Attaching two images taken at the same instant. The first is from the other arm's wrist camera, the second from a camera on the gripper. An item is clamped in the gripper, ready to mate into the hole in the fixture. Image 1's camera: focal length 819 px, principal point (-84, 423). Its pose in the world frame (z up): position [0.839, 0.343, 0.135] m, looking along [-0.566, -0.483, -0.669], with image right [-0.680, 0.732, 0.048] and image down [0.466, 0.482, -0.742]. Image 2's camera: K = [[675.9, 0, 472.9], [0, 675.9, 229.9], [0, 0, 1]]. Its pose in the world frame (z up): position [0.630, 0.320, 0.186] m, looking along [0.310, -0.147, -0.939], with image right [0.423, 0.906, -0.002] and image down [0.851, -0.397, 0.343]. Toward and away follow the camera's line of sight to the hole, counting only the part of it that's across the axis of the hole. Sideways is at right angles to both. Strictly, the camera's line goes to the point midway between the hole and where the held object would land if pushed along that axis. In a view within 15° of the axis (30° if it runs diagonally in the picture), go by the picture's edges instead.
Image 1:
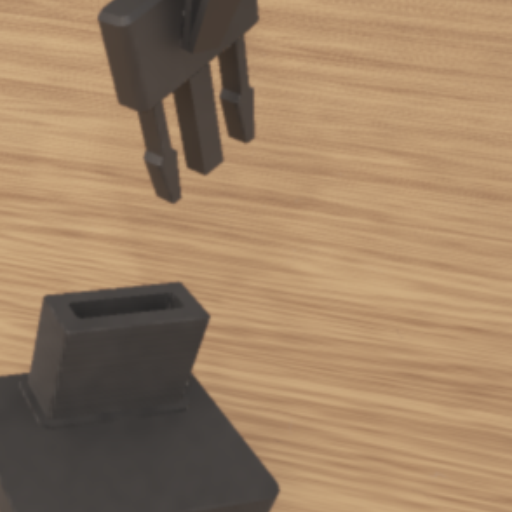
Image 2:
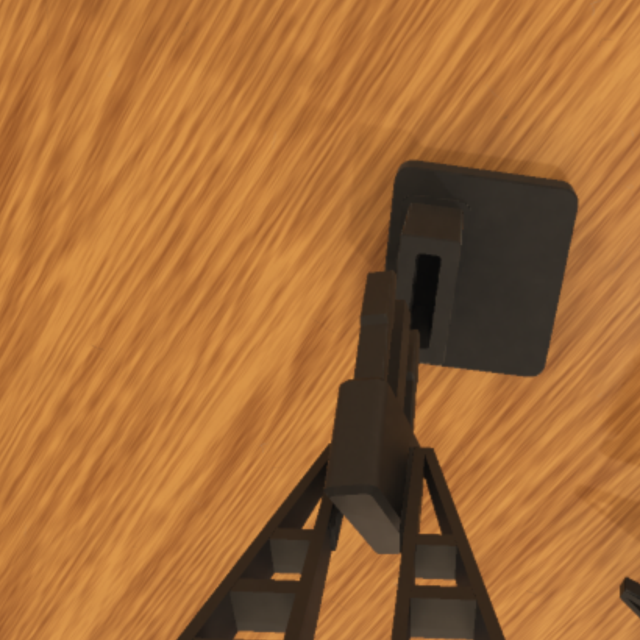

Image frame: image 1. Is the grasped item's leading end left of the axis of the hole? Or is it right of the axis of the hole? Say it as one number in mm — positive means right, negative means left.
+8.0
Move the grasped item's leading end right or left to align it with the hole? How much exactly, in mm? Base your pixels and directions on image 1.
left, 8.0 mm
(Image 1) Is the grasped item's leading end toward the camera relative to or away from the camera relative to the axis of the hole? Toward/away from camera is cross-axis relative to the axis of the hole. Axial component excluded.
away
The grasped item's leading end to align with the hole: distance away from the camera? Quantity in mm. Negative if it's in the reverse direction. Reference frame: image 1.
-11.4
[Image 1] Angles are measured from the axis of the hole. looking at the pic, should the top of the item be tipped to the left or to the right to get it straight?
right
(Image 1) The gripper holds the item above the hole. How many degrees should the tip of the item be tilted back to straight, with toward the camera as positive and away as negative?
+20°
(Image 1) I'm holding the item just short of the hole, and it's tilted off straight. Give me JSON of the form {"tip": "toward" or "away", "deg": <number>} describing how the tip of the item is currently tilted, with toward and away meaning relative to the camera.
{"tip": "away", "deg": 20}
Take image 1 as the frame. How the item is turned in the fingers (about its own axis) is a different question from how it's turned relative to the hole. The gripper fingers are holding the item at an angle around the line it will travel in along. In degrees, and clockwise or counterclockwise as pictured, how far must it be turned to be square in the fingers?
12 degrees, clockwise
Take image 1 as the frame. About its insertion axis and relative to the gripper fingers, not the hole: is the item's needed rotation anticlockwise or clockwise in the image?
clockwise
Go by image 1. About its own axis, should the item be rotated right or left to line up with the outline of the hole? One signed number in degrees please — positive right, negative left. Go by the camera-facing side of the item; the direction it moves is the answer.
-17
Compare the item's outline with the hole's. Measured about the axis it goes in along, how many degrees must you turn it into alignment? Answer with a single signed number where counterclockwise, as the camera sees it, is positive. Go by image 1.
-17 degrees
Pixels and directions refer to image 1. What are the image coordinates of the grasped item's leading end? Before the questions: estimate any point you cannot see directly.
(205, 166)
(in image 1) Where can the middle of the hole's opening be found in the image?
(126, 305)
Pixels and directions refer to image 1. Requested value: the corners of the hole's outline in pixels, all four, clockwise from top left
(67, 302), (173, 292), (186, 307), (77, 318)
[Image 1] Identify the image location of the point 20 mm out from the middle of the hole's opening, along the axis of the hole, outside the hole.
(148, 223)
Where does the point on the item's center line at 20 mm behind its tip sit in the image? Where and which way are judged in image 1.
(191, 82)
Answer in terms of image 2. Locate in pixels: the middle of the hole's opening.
(422, 302)
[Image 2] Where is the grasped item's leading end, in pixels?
(395, 306)
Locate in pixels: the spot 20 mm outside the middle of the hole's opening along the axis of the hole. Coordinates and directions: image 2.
(416, 342)
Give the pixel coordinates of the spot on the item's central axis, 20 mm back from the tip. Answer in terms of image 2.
(386, 396)
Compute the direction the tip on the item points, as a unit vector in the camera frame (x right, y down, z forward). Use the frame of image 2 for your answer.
[0.00, -0.74, 0.67]
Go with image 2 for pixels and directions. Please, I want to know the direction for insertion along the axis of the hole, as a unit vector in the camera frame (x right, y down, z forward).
[0.00, -0.34, 0.94]
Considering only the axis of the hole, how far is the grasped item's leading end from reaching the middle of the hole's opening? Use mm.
29.2 mm
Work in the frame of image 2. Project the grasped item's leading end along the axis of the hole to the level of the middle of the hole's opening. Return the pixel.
(408, 251)
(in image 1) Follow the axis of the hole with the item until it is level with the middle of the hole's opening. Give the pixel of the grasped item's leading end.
(169, 287)
